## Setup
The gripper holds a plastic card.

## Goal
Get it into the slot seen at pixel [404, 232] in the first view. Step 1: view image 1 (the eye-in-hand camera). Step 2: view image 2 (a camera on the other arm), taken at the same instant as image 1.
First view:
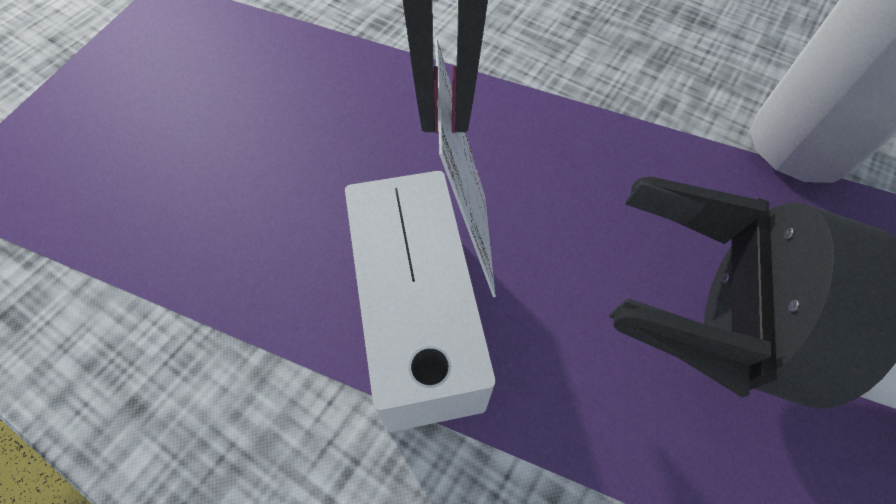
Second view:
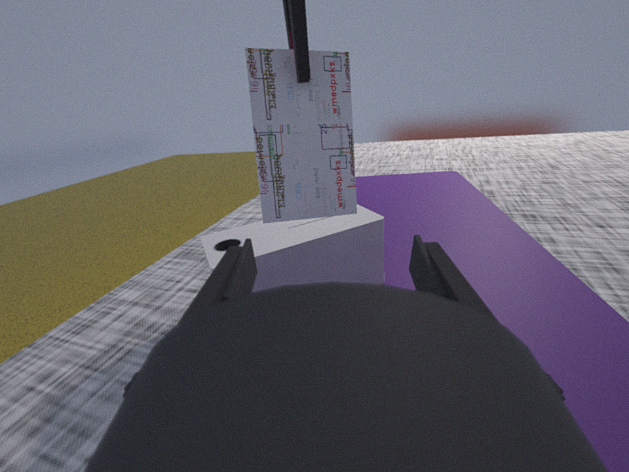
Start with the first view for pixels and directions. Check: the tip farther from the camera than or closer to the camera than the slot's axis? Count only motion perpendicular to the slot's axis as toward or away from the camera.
Closer

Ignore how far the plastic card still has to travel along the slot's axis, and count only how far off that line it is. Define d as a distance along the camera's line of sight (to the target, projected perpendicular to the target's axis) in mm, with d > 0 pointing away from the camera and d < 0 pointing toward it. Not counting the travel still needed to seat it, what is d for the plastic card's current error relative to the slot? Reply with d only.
-16

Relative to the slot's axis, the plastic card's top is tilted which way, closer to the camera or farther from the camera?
Farther

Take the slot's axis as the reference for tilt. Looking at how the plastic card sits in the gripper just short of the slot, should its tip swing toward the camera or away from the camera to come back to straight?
Its tip should swing 5° away from the camera.

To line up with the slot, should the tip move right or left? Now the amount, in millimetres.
39 mm left

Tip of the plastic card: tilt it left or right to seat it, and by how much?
Left by 15°

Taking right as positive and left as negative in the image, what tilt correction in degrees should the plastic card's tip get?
-15°

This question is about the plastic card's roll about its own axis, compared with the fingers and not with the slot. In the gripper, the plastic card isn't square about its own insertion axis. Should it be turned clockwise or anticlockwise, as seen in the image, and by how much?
clockwise, 2°

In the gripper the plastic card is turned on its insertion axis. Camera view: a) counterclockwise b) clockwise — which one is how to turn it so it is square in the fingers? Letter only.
b

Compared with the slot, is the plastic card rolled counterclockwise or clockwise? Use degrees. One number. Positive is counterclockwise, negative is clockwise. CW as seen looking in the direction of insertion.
-9

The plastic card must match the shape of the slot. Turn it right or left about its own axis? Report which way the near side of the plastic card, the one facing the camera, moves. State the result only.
Right
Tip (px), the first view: (489, 244)
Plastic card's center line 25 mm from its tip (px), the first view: (477, 210)
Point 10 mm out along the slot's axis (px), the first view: (403, 221)
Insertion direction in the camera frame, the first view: [-0.01, 0.48, 0.88]
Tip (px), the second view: (311, 218)
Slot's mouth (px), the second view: (323, 218)
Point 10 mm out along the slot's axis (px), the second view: (322, 205)
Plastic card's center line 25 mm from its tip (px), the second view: (308, 172)
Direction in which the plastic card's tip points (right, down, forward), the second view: [0.07, 0.98, 0.17]
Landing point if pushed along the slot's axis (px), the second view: (314, 246)
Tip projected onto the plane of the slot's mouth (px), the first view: (486, 262)

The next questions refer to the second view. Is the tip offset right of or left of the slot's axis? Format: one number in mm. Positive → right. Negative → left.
-7
